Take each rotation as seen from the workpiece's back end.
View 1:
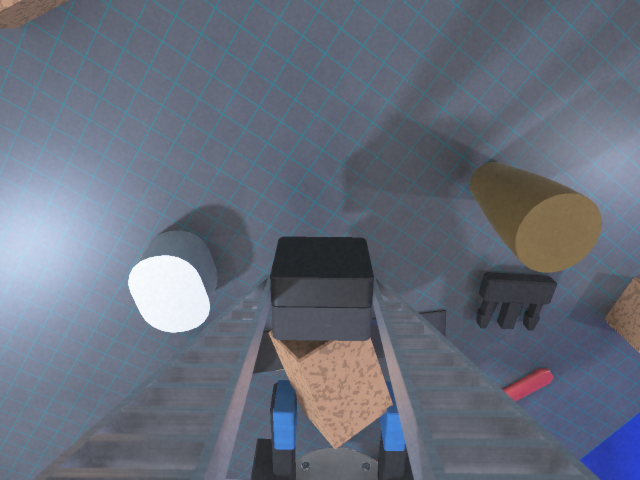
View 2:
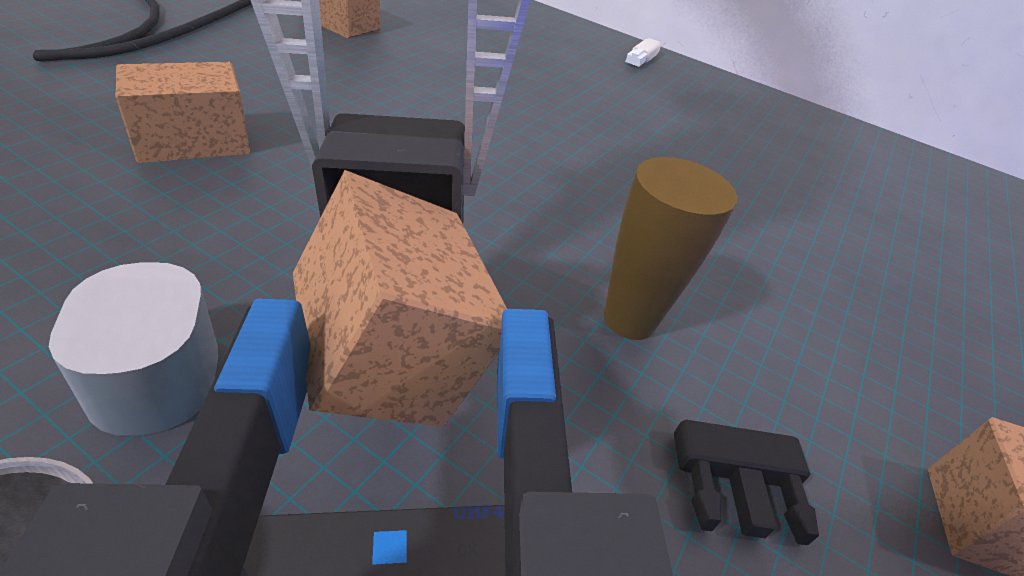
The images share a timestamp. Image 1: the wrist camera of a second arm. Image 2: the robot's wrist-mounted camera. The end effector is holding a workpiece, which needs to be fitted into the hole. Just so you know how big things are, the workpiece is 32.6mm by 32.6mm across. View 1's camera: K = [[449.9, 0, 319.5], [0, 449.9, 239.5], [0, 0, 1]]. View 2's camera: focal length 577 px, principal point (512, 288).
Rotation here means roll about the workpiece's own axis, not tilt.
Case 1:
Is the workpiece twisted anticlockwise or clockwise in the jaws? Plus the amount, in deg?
clockwise, 30 deg
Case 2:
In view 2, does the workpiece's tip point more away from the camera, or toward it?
away
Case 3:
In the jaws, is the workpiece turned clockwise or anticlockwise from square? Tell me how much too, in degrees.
clockwise, 30 deg
